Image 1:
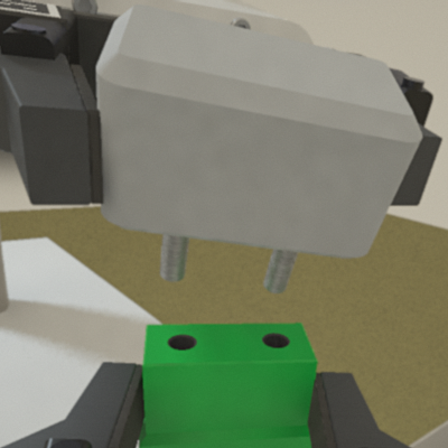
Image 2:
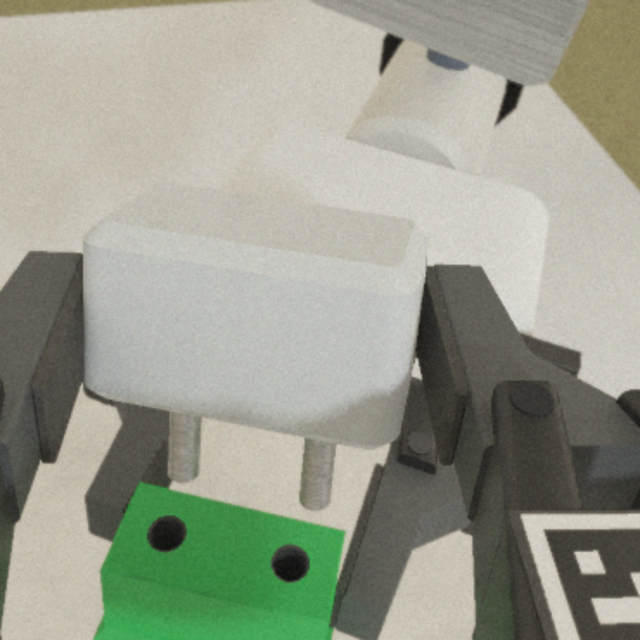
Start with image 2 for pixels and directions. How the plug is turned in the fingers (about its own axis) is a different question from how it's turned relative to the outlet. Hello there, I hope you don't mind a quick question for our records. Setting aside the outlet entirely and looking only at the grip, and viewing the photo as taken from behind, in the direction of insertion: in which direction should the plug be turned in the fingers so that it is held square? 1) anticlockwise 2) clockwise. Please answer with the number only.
1

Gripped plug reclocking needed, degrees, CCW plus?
+16°

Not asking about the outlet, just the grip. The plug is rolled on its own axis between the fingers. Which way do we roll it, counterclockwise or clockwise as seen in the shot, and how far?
Counterclockwise, 16°

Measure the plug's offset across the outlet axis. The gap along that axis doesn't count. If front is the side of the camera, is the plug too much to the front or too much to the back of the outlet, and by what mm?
Too much to the back, 1 mm.

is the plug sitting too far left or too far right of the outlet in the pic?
too far right

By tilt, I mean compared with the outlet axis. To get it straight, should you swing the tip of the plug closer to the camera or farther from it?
farther

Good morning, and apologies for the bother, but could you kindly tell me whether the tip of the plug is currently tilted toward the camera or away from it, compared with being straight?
Toward

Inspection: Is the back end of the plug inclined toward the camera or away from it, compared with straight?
The back end is inclined 18° away from the camera.

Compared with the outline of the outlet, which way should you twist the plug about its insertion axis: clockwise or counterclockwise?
Twist it counterclockwise.
